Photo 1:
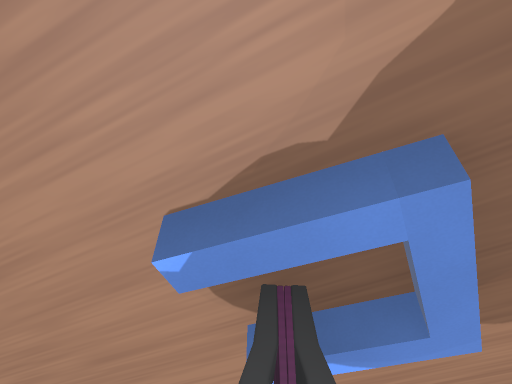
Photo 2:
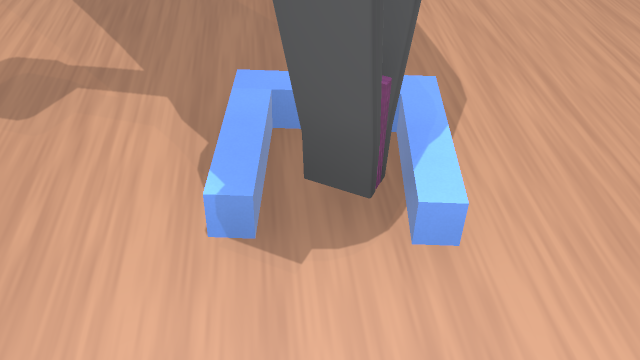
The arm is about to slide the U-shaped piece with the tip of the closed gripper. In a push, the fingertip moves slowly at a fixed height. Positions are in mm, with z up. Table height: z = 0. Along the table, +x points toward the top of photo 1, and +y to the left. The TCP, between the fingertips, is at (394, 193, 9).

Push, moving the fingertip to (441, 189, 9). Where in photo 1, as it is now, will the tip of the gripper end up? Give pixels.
(305, 196)

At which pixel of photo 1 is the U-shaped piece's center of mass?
(356, 282)

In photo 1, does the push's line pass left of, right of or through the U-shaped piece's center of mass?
Left of it

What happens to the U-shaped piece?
It slides, and turns clockwise by about 25° (seen from above).
